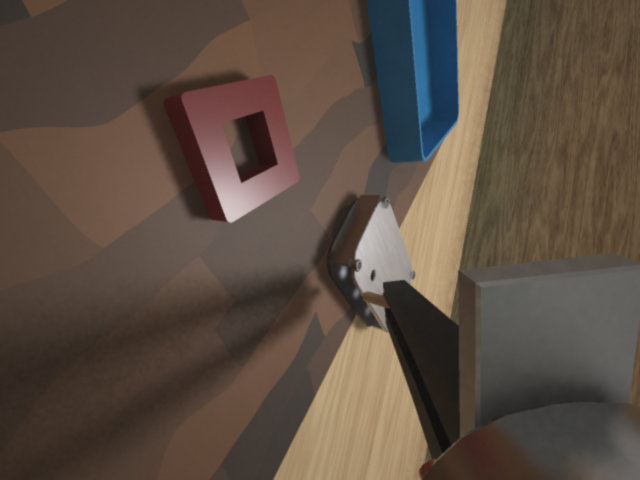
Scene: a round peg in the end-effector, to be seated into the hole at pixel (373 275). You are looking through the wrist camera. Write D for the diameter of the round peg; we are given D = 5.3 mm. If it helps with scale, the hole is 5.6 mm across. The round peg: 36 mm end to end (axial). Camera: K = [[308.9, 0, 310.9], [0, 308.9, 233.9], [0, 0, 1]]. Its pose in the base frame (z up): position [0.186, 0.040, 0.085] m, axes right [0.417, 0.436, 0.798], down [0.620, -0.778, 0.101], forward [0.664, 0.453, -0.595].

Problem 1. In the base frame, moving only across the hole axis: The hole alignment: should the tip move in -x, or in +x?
+x
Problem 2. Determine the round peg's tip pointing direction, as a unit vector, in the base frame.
[0.04, 0.06, -1.00]
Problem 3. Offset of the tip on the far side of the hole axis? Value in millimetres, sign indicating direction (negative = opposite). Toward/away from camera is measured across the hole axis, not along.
-13
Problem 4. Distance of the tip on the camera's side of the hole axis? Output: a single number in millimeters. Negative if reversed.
13
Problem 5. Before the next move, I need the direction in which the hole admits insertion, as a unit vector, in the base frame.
[0.00, 0.00, -1.00]
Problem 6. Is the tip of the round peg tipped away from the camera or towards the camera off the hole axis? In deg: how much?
Away, 3 deg
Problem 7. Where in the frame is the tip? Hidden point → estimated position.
[363, 295]
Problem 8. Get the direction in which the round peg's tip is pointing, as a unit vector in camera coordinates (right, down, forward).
[-0.75, -0.12, 0.65]
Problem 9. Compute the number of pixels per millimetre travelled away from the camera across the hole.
0.8
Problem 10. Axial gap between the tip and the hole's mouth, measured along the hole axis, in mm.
2 mm
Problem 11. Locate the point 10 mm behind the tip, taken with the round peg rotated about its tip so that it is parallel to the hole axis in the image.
[382, 300]
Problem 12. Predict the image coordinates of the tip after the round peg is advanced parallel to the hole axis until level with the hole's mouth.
[358, 294]
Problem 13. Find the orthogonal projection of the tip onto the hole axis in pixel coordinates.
[377, 276]
